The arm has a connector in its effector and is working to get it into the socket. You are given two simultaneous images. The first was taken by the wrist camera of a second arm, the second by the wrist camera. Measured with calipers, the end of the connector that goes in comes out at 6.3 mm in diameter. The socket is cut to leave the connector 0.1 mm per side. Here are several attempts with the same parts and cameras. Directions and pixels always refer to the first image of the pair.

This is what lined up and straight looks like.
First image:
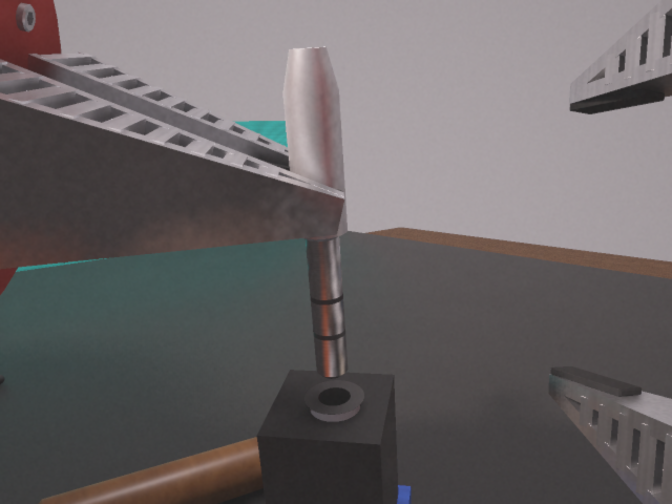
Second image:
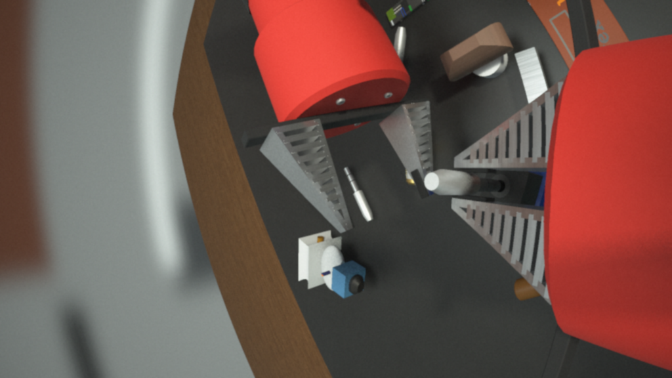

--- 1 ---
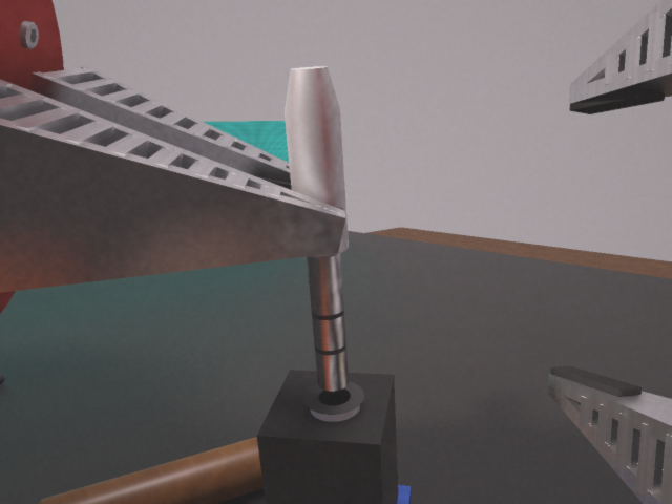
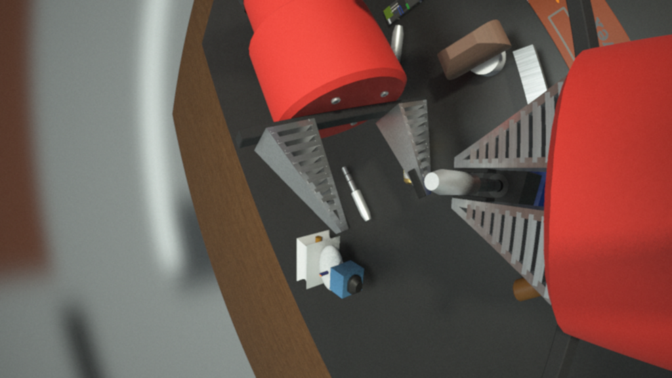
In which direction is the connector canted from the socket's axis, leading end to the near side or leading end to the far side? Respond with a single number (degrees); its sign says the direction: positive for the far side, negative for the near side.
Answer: 0
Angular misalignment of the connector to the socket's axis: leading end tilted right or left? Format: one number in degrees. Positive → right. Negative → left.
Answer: 0
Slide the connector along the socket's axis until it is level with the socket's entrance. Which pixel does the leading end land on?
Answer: (334, 396)

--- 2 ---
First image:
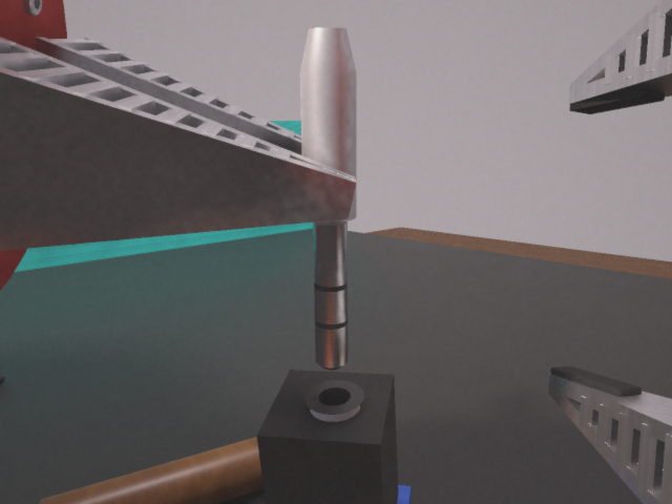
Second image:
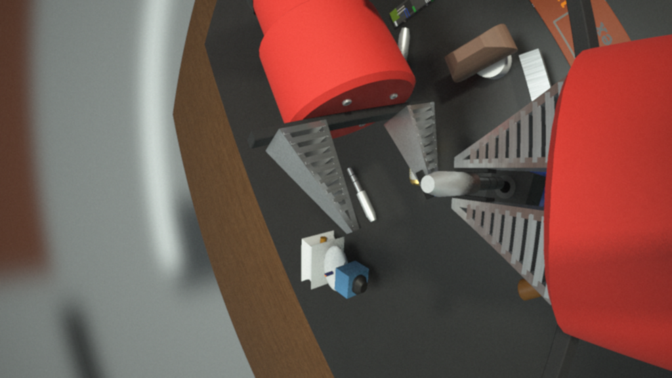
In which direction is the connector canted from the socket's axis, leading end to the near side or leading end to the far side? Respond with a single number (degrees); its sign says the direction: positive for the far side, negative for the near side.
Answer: -2
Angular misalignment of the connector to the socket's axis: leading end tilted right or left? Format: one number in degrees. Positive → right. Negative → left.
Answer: -3
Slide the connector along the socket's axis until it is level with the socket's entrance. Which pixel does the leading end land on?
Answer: (334, 401)
